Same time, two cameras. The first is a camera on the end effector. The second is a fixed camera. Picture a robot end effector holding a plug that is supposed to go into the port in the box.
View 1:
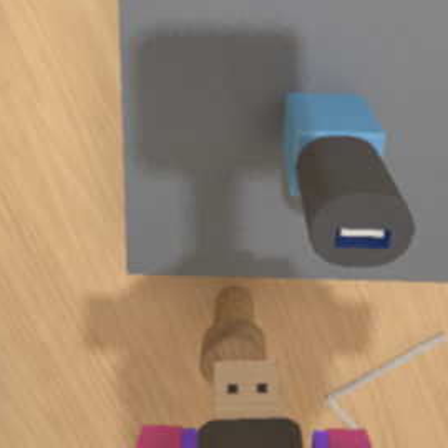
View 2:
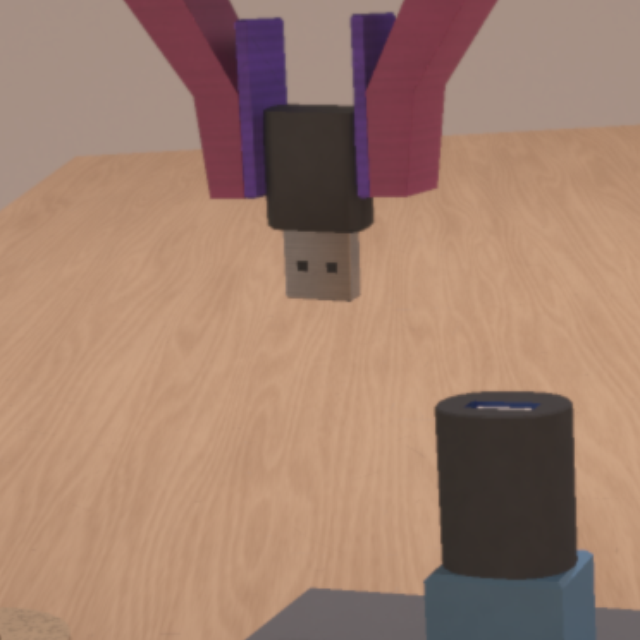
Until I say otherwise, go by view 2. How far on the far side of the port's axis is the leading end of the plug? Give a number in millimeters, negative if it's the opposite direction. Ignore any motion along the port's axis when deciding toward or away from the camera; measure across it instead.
-4
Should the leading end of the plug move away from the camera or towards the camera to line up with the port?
Away
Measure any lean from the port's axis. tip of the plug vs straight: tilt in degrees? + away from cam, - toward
+4°
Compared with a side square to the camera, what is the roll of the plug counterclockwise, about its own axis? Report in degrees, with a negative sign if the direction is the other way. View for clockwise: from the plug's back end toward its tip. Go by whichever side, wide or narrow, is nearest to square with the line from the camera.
-23
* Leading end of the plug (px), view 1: (245, 368)
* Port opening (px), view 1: (362, 238)
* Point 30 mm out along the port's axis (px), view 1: (404, 354)
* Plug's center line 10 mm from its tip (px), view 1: (248, 422)
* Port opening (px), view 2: (502, 405)
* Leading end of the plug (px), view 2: (323, 297)
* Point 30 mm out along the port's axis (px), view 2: (495, 232)
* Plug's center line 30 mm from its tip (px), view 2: (316, 118)
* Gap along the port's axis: 21 mm
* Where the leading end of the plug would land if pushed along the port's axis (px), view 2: (330, 419)
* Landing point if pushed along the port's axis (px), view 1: (244, 286)
